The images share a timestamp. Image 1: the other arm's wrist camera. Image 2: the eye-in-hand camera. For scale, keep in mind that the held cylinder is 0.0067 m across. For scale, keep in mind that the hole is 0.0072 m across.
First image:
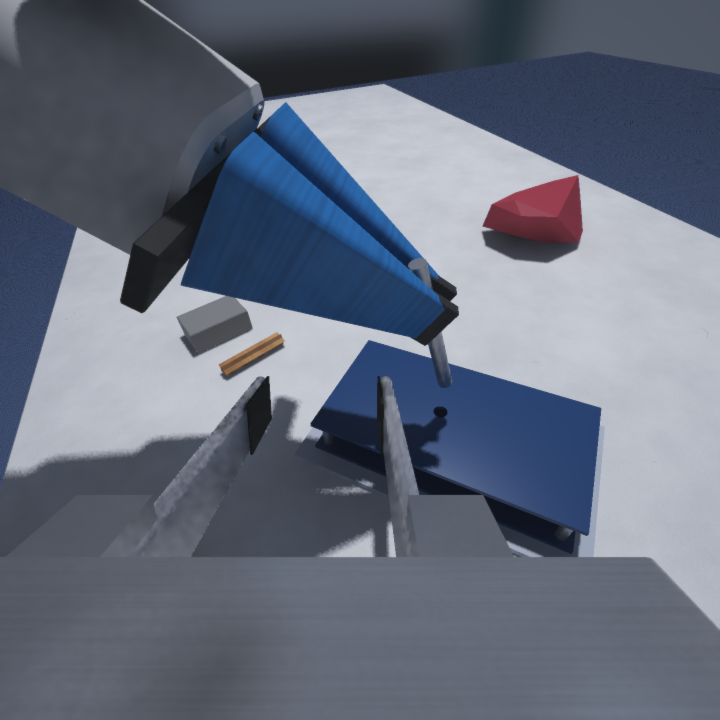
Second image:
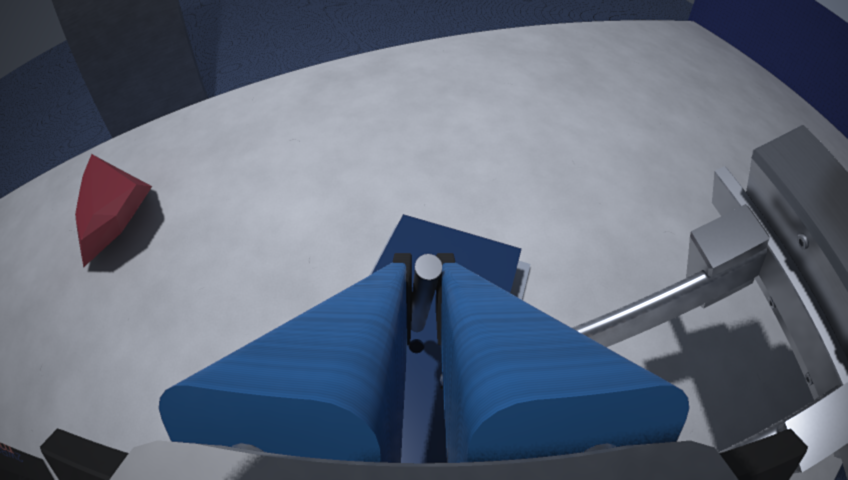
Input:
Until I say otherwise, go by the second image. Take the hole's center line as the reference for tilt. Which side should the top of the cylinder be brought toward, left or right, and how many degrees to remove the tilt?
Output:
Left, 2.4°
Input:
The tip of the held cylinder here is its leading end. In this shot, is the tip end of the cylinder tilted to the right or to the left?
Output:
It's tilted to the left.
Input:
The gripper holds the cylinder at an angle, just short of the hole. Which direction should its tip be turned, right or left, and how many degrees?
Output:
Right, 2.4 degrees
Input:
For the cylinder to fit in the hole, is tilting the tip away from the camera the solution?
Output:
No
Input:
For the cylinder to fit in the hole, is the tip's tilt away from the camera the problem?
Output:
Yes
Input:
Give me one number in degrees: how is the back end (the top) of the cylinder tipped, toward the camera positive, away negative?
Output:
+13.9°
